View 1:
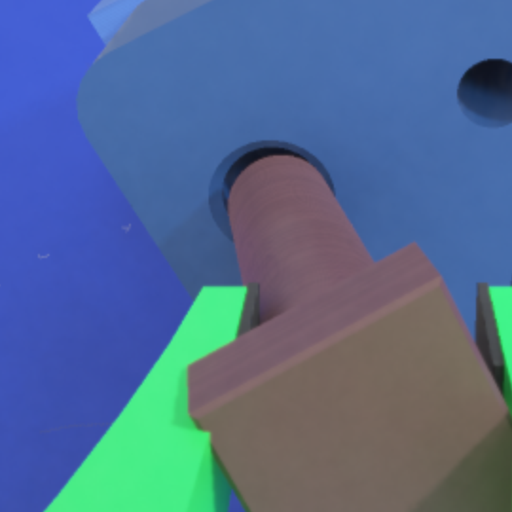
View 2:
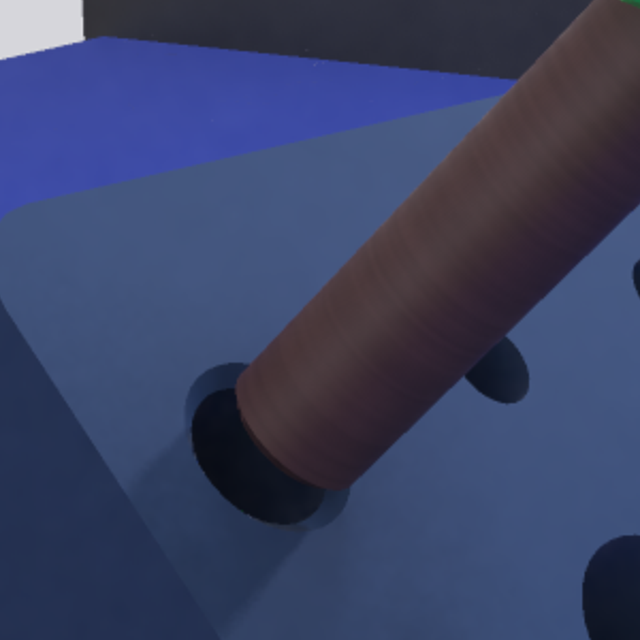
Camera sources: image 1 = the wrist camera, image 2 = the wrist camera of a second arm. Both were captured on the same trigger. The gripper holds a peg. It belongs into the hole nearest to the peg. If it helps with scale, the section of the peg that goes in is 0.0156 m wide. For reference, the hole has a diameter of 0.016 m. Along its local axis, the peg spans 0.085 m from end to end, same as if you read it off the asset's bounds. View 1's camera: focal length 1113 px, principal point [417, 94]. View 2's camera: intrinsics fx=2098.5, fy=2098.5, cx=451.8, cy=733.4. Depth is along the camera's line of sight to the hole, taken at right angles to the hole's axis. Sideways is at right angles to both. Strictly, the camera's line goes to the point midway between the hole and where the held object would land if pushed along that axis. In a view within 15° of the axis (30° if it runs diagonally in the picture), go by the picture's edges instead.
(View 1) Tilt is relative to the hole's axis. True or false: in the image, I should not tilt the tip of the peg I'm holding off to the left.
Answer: True
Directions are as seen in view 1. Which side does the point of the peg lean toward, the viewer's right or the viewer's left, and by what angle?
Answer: The viewer's left, 8°
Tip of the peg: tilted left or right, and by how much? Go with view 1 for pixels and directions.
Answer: Left by 8°
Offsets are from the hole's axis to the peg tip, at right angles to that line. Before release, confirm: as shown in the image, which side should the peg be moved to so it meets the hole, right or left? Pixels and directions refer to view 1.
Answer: Left
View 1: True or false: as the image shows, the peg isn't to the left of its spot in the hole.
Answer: True
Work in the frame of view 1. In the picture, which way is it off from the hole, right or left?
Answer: right
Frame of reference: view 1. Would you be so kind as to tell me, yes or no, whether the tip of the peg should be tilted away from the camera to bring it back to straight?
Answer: No
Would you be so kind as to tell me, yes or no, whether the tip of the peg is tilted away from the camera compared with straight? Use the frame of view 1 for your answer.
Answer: Yes
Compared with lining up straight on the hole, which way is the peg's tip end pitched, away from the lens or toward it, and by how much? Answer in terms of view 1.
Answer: Away from the lens, 13°
